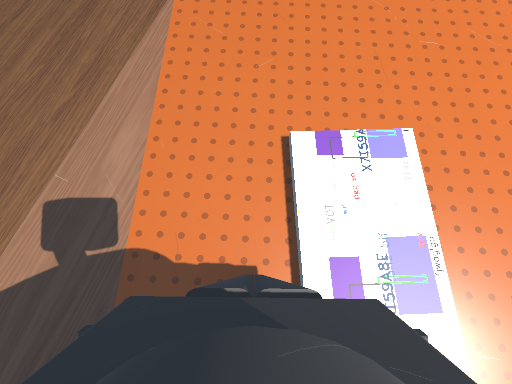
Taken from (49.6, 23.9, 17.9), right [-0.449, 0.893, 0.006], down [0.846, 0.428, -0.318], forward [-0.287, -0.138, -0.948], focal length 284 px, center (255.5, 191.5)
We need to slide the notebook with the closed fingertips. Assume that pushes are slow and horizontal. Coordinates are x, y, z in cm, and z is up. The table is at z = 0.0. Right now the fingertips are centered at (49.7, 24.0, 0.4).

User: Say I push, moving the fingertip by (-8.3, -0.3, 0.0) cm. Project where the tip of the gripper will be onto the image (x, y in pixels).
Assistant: (306, 169)

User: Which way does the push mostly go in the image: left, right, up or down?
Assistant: up

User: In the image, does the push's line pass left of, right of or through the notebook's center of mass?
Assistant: Left of it

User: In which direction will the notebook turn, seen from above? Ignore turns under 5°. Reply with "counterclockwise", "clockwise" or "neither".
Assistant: clockwise
